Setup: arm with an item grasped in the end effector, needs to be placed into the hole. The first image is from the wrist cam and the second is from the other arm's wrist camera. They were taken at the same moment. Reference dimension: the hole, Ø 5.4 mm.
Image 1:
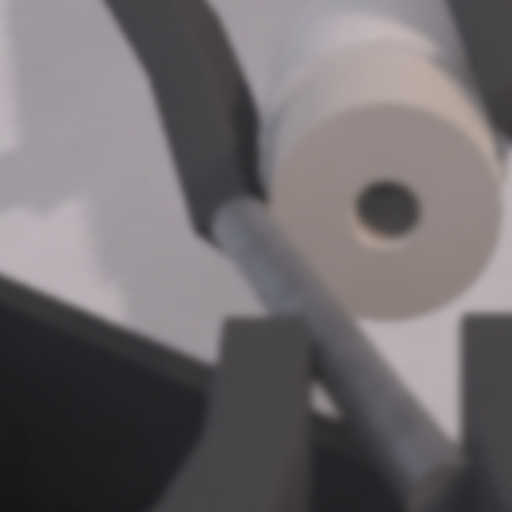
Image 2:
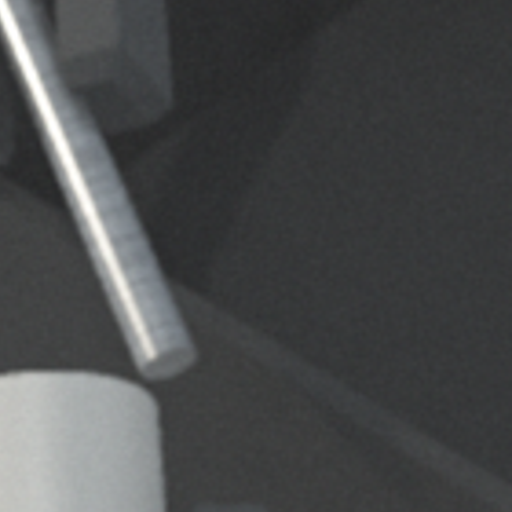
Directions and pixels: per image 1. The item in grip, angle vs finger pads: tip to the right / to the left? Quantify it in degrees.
left, 17°

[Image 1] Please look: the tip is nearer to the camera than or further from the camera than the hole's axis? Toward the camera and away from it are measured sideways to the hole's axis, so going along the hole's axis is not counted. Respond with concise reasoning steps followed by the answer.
Image 1: tip at (242, 225), hole at (386, 213)
Image 2: tip at (169, 363), hole at (40, 416)
Let g be the gap along the axis, d the offset away from image 1's camera, and s the offset to the right in image 1
s ≈ -11.6 mm
In image 1 it looks 0.7 mm out along the axis: 0.36 g + 0.93 d + 0.08 s = 0.7
In image 2 it looks 3.7 mm out along the axis: 0.94 g - 0.31 d - 0.18 s = 3.7
Solving: g = 2.0 mm, d = 1.0 mm
Answer: further

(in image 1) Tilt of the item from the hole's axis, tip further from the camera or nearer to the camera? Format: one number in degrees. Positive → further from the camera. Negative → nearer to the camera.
3

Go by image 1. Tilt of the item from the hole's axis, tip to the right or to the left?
left

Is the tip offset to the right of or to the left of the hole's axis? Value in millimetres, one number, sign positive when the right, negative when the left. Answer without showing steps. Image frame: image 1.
-11.6
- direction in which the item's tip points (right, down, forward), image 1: [-0.30, -0.21, 0.93]
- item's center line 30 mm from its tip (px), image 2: (48, 82)
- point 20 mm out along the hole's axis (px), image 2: (30, 200)
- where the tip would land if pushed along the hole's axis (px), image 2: (171, 387)
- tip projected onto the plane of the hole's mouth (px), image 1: (243, 216)

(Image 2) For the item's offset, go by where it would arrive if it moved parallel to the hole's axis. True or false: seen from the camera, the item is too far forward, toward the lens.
True

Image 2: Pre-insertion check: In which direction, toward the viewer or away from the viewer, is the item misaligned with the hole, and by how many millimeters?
Toward the viewer, 4.5 mm
